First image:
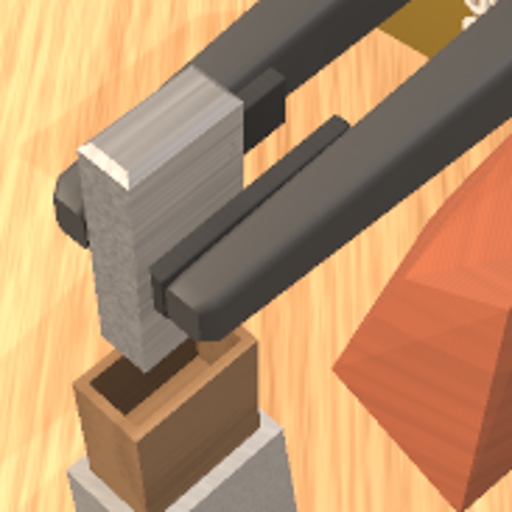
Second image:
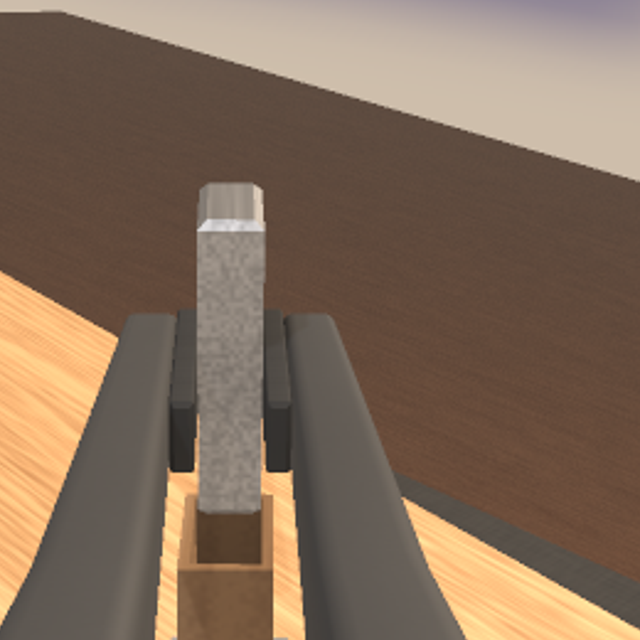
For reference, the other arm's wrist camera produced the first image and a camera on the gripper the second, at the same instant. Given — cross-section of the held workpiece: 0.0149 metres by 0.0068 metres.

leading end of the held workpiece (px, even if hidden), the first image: x=173, y=318
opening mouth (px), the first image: x=166, y=361
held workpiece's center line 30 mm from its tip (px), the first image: x=162, y=140
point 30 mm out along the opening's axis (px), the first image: x=148, y=201
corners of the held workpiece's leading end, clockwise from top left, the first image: x=114, y=340, x=199, y=271, x=231, y=296, x=145, y=367
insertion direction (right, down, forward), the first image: [-0.04, 0.52, 0.85]
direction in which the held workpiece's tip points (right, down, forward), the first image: [-0.06, 0.54, 0.84]
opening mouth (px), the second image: x=227, y=529
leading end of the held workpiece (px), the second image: x=229, y=485
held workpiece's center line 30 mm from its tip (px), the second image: x=230, y=229
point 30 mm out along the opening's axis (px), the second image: x=227, y=281
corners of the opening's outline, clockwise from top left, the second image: x=195, y=498, x=262, y=498, x=261, y=564, x=189, y=563
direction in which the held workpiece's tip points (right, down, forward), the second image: [-0.01, 0.93, 0.37]
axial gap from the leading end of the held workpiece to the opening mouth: 6.6 mm
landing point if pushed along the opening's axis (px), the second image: x=229, y=537
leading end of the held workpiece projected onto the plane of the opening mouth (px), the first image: x=176, y=349
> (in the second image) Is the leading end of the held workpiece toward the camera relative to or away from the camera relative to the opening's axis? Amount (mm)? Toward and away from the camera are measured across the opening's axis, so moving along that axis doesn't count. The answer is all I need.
toward, 1.9 mm
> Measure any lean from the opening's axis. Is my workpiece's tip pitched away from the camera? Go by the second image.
Yes.
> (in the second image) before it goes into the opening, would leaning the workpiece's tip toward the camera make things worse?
no
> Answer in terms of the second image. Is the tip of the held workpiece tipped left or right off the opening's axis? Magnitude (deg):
0 degrees
